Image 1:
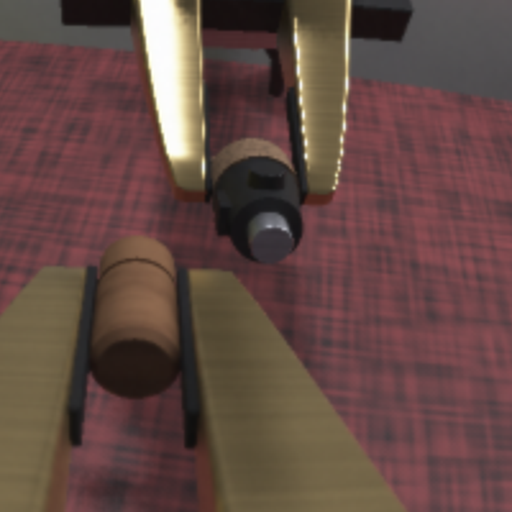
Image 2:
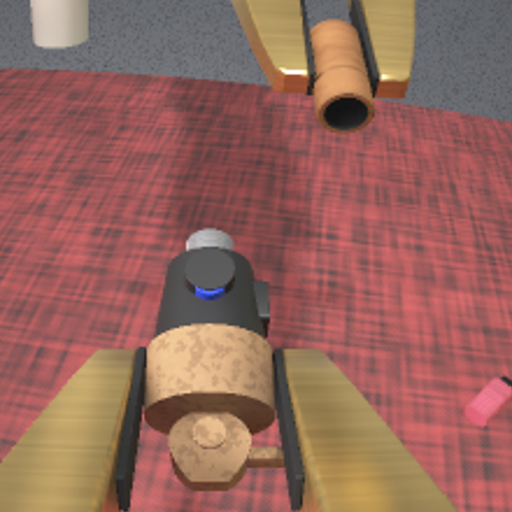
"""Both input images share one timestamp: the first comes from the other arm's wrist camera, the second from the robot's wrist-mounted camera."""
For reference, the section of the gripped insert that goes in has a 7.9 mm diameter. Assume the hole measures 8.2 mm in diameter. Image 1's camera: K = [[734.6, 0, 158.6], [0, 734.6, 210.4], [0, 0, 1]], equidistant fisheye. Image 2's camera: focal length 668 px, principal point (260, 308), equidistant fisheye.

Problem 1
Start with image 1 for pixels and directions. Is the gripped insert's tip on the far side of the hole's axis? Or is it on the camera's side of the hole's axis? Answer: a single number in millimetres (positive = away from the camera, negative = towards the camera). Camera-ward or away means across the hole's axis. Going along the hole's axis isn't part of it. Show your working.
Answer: Image 1: tip at (272, 245), hole at (137, 267)
Image 2: tip at (210, 243), hole at (346, 114)
Let g be the gap along the axis, d the offset away from image 1's camera, and s the offset to the right in image 1
s ≈ 22.0 mm
In image 1 it looks 4.5 mm out along the axis: 0.49 g - 0.85 d + 0.18 s = 4.5
In image 2 it looks 16.9 mm out along the axis: 0.68 g + 0.64 d - 0.35 s = 16.9
Solving: g = 23.8 mm, d = 13.1 mm
So: +13.1
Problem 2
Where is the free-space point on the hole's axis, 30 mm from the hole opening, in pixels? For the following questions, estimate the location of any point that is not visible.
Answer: (139, 185)
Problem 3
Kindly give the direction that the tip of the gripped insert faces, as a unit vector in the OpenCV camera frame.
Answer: [0.01, 0.43, -0.90]
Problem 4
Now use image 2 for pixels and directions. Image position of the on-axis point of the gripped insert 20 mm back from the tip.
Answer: (209, 350)
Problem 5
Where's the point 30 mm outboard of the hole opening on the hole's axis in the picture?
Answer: (368, 245)
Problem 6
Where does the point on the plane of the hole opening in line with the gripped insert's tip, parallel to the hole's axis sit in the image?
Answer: (211, 142)
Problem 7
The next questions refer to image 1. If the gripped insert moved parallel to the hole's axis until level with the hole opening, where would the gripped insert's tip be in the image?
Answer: (295, 318)
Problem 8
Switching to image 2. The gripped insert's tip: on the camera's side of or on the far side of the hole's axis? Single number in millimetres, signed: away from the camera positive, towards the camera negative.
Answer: +4.8
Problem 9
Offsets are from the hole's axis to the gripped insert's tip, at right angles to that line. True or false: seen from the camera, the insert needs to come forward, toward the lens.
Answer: True
